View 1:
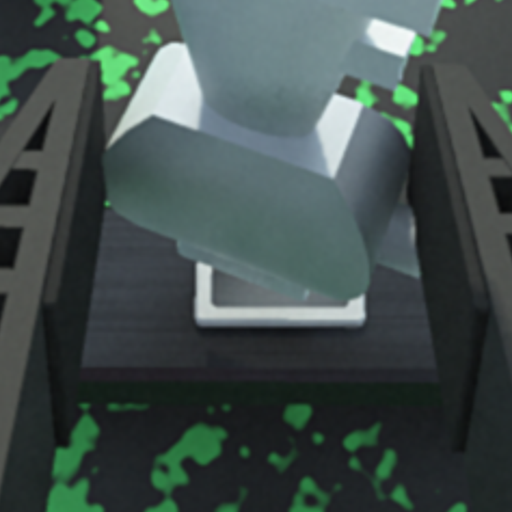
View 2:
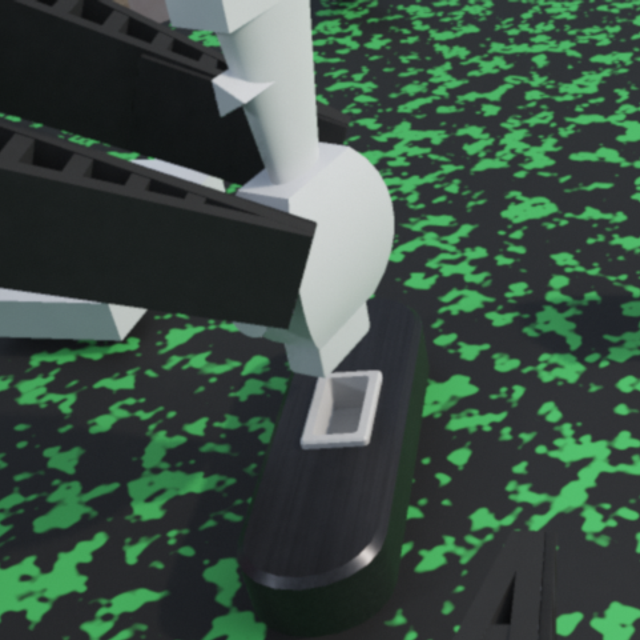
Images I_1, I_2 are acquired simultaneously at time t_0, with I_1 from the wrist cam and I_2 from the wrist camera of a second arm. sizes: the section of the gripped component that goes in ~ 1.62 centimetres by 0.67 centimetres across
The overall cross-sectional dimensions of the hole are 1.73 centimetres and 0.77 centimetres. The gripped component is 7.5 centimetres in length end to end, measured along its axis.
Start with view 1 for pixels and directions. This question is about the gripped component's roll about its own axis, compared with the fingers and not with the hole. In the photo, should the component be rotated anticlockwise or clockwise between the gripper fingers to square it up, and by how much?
It should be rotated 21° anticlockwise between the fingers.
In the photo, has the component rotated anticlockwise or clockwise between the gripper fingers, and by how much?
It has rotated 21° clockwise between the fingers.
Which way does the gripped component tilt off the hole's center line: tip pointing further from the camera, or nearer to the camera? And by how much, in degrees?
nearer, 2 degrees
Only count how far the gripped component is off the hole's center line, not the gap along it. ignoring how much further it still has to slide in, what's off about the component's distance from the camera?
it's too close
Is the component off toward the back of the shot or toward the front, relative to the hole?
Toward the front
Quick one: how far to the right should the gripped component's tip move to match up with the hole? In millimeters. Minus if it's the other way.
4
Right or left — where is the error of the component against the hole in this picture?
Left
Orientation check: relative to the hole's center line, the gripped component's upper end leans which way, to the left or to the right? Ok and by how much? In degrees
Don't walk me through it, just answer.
right, 1 degree
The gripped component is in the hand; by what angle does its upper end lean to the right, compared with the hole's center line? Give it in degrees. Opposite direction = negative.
1
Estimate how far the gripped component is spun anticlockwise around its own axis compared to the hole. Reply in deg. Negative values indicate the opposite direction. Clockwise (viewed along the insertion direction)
-21
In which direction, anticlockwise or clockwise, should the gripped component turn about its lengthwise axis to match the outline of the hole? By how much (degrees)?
anticlockwise, 21 degrees
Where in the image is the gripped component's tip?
[250, 254]
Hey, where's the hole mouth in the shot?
[279, 277]
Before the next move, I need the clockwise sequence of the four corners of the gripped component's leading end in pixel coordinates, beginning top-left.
[201, 210], [320, 254], [302, 301], [180, 255]
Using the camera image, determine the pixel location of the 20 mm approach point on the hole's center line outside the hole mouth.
[282, 211]
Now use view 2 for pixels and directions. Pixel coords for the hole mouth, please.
[341, 404]
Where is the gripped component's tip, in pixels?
[331, 350]
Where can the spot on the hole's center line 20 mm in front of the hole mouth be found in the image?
[318, 305]
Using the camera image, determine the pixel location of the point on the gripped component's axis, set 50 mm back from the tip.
[274, 63]
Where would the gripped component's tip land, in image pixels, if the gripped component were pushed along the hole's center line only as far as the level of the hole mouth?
[341, 392]
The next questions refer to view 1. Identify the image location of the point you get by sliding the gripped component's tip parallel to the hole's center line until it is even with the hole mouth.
[250, 282]
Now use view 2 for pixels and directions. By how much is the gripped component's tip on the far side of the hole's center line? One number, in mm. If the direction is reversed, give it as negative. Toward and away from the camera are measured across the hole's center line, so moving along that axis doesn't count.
4
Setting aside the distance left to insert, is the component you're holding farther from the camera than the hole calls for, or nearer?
Farther
